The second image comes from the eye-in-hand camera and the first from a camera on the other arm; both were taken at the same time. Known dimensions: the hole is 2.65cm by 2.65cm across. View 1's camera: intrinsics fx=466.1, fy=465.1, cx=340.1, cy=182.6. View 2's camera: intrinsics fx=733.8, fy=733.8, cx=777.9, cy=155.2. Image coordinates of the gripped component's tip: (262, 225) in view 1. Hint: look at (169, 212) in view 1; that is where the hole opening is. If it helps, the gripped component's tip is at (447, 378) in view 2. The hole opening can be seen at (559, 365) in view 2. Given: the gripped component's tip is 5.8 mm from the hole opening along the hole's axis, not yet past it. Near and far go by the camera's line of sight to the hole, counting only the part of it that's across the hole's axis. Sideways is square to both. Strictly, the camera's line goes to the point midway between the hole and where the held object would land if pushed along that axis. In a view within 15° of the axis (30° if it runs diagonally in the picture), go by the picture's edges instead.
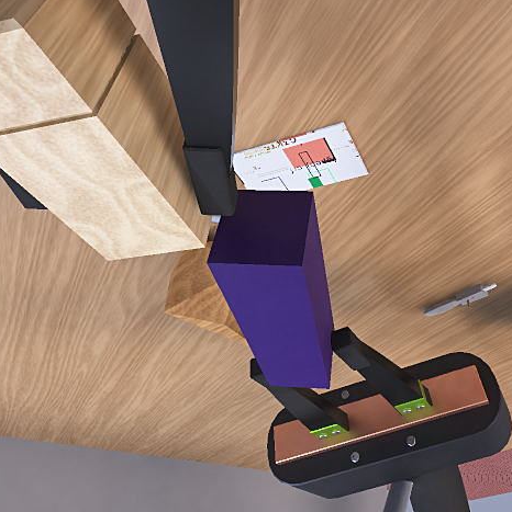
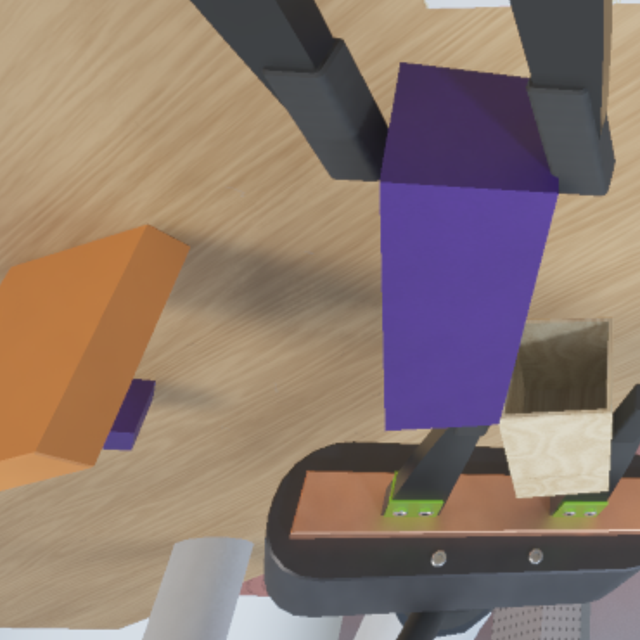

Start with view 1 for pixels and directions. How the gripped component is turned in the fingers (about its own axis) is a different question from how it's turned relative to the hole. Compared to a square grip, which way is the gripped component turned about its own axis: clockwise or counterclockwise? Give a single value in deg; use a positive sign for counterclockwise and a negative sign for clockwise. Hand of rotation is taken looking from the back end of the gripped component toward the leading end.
14
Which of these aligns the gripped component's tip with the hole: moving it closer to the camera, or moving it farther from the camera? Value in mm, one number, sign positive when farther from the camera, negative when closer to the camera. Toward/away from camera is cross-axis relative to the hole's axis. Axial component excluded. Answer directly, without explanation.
20.6
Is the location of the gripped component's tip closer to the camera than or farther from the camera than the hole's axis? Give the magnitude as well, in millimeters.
20.6 mm closer
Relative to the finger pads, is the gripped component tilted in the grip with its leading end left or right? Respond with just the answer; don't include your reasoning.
right
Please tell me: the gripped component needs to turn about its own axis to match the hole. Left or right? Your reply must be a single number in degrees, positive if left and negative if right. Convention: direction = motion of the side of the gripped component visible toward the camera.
-4
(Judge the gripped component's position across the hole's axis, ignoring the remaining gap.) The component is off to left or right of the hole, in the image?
Right
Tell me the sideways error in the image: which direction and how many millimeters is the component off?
Right, 19.0 mm
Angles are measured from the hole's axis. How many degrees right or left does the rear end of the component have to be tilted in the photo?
8° right.
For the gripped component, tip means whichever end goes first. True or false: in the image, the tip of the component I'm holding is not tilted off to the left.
True
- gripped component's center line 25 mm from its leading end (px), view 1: (276, 270)
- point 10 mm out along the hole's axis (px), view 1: (185, 231)
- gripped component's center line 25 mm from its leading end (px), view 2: (453, 333)
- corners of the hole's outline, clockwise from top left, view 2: (514, 323), (608, 321), (607, 409), (504, 414)
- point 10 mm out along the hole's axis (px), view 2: (558, 348)
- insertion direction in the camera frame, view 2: [-0.19, 0.65, 0.74]
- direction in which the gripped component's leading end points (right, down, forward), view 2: [-0.36, 0.63, 0.69]
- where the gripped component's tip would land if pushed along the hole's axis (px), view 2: (450, 387)
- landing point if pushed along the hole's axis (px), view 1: (255, 213)
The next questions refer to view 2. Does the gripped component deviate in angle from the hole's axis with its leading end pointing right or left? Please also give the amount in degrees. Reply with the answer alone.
10° left
